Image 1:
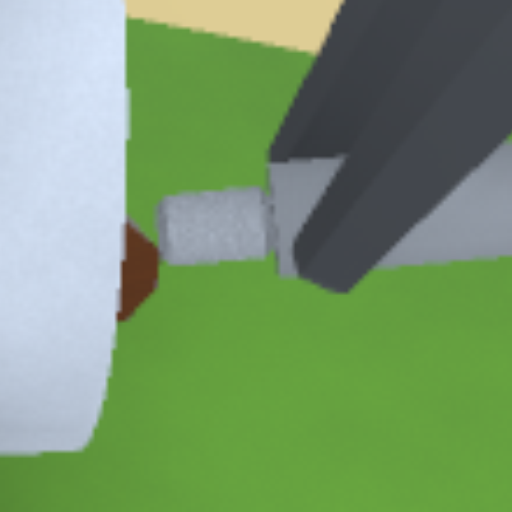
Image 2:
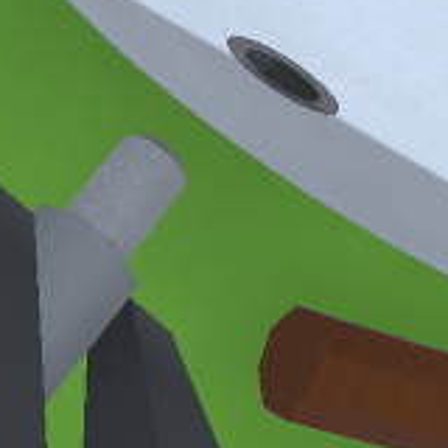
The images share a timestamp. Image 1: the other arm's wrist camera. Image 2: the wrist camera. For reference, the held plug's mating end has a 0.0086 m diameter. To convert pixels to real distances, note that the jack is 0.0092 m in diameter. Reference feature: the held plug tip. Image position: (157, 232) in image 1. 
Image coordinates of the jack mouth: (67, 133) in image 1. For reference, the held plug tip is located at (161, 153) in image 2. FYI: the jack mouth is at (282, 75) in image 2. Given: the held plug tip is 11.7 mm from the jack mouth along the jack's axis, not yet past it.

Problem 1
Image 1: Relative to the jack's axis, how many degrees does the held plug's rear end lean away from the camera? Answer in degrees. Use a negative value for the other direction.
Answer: -12

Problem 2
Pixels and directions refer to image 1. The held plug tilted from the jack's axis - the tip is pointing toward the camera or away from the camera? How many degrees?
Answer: Away, 12°

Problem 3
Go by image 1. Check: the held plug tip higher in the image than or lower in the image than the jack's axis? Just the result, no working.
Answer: Lower

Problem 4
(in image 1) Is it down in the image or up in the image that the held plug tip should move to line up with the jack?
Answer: Up

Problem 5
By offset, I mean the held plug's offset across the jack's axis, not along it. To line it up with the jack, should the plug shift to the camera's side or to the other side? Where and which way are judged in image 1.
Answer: the camera's side

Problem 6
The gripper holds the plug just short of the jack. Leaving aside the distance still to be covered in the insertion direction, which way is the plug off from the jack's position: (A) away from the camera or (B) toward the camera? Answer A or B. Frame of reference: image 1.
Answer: A

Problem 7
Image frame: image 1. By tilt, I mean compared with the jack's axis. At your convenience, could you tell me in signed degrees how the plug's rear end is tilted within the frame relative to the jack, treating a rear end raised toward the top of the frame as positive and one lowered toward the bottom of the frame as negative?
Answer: +5°

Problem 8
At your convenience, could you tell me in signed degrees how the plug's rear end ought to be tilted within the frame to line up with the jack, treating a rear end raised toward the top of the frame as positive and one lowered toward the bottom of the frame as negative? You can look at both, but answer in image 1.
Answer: -5°
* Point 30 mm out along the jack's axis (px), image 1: (315, 129)
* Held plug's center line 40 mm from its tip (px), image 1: (486, 200)
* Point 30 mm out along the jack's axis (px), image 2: (116, 318)
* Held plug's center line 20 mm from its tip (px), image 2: (50, 290)
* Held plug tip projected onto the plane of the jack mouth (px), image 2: (220, 67)
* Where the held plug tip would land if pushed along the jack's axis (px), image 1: (61, 234)
